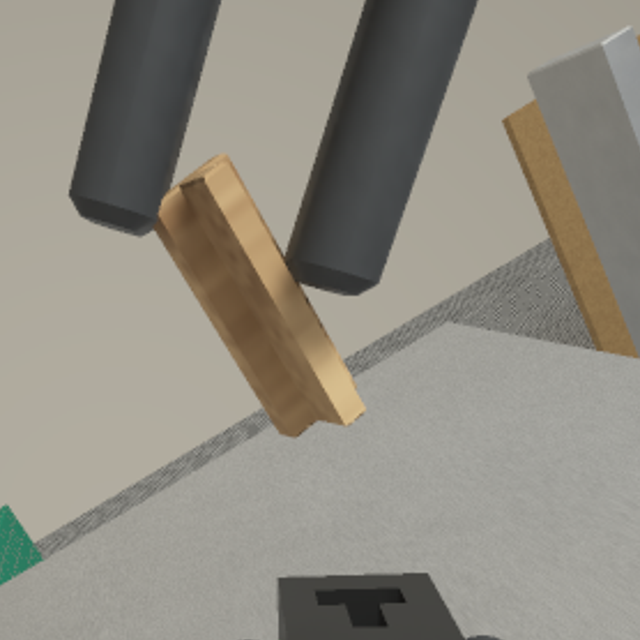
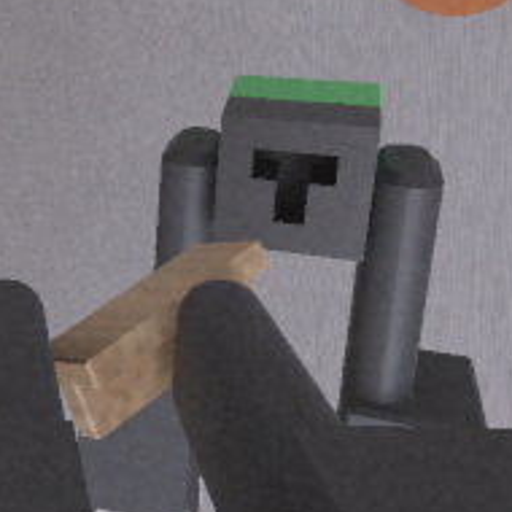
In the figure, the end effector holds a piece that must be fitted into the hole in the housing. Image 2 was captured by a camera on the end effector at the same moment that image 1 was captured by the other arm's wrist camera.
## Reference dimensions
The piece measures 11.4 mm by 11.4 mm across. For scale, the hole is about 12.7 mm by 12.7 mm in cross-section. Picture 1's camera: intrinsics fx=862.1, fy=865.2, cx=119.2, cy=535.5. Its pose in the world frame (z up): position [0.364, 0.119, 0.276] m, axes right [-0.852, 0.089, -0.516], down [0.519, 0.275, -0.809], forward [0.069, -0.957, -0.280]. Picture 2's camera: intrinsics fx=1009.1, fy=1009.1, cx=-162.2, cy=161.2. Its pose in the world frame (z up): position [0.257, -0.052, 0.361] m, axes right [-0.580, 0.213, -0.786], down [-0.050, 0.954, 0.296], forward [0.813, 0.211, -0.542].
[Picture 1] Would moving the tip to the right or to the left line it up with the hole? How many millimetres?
Right, 4.4 mm
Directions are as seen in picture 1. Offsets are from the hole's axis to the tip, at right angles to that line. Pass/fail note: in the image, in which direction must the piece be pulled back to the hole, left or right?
Right
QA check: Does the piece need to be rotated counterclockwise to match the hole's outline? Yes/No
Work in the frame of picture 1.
No
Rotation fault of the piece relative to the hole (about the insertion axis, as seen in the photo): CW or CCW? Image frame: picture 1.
CCW
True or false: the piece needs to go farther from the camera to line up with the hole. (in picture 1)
True
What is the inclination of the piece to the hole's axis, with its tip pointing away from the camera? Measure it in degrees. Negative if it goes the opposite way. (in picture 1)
13
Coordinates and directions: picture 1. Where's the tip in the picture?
(334, 416)
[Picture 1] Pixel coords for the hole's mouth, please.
(363, 607)
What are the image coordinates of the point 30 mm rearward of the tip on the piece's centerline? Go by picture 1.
(218, 216)
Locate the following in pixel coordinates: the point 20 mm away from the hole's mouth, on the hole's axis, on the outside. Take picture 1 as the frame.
(366, 476)
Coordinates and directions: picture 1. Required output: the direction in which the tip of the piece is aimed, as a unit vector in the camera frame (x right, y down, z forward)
[0.55, 0.75, 0.37]
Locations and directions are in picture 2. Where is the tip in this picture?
(242, 277)
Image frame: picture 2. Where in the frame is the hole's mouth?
(291, 188)
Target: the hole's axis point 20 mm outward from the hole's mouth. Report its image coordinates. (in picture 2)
(283, 240)
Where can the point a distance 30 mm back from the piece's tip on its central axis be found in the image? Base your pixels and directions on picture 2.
(101, 378)
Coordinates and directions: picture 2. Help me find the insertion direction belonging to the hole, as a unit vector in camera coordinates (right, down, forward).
[0.43, -0.36, 0.83]
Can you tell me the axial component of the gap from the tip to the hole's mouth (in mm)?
29.3 mm
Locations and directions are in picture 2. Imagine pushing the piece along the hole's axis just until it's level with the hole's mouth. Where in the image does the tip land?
(259, 197)
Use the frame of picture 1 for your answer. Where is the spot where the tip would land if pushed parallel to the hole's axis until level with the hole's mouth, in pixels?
(332, 614)
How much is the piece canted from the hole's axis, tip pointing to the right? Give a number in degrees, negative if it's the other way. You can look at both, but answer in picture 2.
28
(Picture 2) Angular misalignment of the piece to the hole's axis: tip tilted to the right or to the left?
Right
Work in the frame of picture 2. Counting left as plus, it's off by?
4.6 mm
